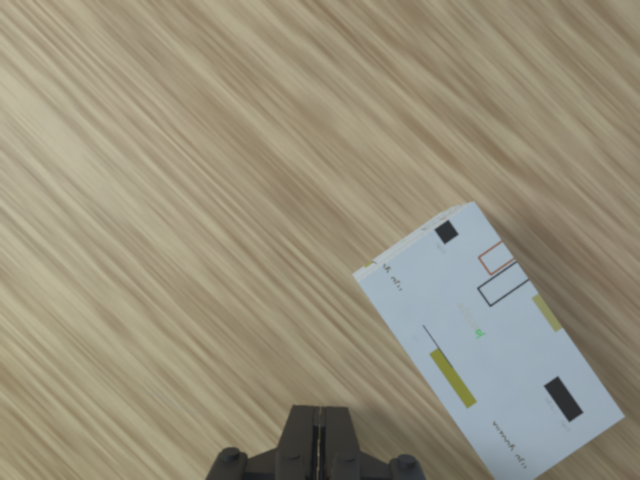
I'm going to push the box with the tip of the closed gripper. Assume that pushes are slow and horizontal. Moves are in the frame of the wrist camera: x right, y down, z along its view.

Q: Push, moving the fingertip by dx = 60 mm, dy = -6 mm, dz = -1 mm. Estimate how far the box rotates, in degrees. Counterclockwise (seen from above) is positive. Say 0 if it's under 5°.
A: 32

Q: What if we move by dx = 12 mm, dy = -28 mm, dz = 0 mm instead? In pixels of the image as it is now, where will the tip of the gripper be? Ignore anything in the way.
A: (353, 356)

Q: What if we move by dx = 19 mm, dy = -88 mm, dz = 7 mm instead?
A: (373, 180)

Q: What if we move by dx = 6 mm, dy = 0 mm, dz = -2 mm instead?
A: (337, 439)

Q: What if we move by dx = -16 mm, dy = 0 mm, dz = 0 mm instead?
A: (273, 436)
